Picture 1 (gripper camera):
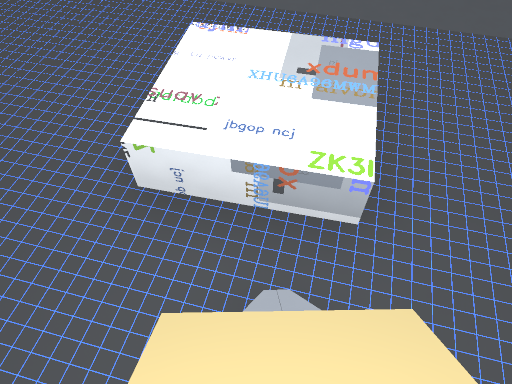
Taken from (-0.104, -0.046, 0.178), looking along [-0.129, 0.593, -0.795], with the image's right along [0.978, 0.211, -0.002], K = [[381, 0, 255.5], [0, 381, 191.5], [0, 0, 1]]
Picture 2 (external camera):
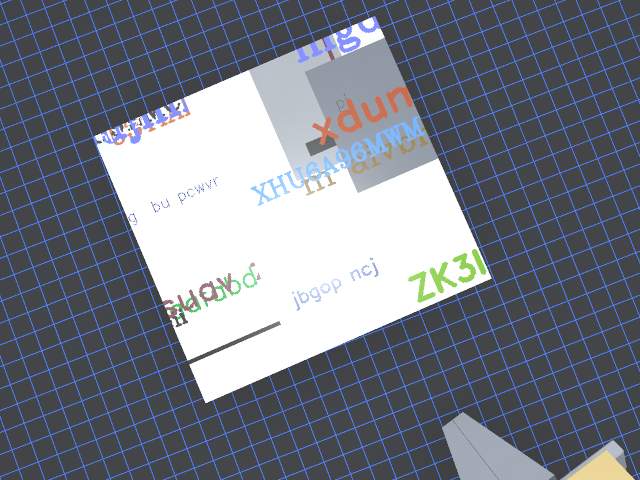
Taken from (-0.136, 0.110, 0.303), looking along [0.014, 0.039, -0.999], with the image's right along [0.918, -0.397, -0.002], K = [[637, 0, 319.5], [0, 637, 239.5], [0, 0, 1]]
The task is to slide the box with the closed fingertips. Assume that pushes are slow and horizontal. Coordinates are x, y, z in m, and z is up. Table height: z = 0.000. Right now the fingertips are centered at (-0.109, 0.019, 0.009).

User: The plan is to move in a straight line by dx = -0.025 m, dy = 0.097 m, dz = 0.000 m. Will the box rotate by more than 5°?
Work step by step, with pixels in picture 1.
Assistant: The push goes from (276, 306) to (265, 147).
In picture 1, it goes mostly up.
The center of mass is at (264, 110). Projected to the push's height, it's at (264, 122).
The push's line passes through the center of mass.
Pushing up, through the center of mass, slides it with almost no turn.
Answer: No.
